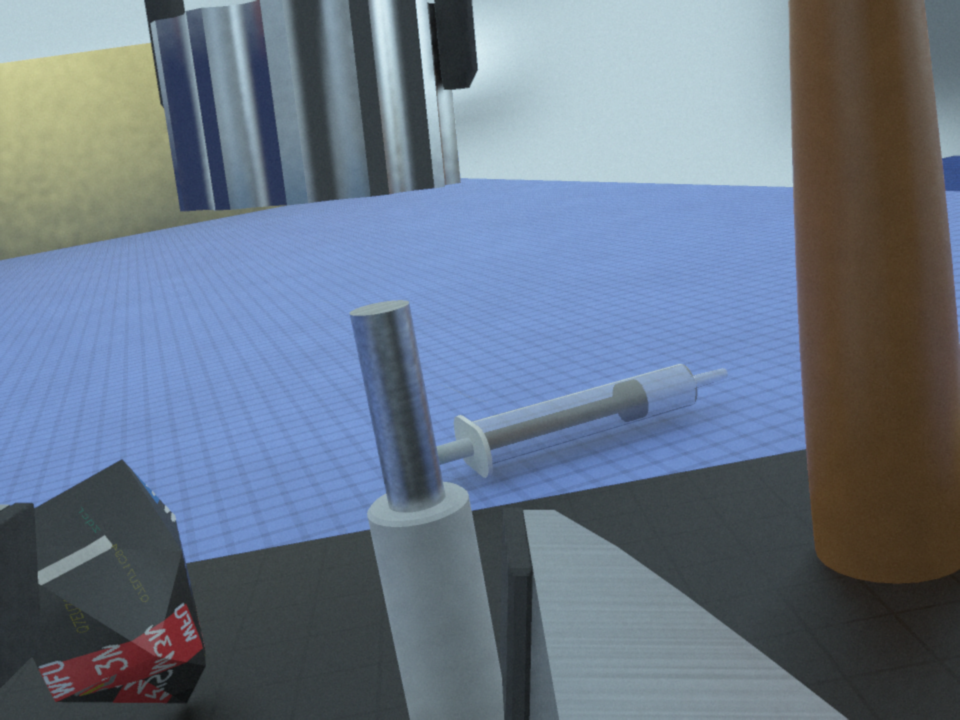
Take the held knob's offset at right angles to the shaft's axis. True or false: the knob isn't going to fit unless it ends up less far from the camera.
False

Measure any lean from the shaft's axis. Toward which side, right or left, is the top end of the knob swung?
right

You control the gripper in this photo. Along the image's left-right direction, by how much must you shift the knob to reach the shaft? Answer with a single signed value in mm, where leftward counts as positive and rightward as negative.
-4.4 mm

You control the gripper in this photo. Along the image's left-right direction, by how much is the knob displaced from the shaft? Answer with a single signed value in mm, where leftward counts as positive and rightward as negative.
+4.4 mm

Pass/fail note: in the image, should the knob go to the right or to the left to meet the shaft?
To the right
